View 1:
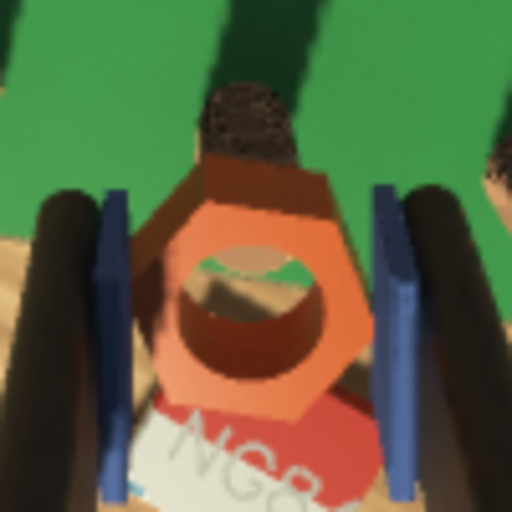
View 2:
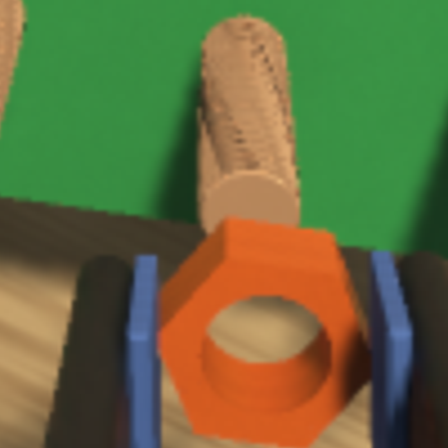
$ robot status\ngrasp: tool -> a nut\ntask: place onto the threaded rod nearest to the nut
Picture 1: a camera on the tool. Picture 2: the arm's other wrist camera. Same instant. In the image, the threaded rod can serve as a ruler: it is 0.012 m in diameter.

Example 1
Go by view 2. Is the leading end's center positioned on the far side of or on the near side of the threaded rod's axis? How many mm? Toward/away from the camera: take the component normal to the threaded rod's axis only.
far side, 1 mm
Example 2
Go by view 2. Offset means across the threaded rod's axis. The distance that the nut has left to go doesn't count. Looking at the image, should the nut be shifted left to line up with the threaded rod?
Yes
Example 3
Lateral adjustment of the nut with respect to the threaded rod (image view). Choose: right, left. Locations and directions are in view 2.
Left
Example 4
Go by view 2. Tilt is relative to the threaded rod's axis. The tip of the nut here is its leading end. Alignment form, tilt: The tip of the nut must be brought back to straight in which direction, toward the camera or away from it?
The tip must be brought back 10° toward the camera.
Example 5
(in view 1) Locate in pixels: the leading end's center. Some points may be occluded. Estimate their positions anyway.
(247, 258)
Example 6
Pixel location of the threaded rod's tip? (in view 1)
(253, 219)
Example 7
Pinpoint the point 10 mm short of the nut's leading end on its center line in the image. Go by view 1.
(251, 312)
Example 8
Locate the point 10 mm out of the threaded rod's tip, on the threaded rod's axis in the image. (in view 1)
(256, 249)
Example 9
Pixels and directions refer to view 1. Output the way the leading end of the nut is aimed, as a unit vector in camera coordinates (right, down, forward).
[0.01, -0.23, 0.97]
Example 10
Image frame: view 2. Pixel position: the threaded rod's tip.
(250, 215)
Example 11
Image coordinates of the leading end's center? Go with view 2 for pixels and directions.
(263, 307)
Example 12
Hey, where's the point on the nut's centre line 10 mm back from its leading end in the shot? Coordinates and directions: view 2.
(266, 354)
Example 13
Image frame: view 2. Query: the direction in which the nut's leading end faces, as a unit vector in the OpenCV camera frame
[0.01, -0.23, 0.97]
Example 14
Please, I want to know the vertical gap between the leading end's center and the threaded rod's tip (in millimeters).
16 mm
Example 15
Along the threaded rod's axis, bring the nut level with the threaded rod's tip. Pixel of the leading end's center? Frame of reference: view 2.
(258, 222)
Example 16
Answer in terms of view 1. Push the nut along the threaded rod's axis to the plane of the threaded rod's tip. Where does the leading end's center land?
(243, 209)
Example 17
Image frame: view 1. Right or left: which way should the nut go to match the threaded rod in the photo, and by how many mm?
Right, 1 mm
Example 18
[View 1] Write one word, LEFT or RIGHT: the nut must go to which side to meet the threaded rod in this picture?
RIGHT
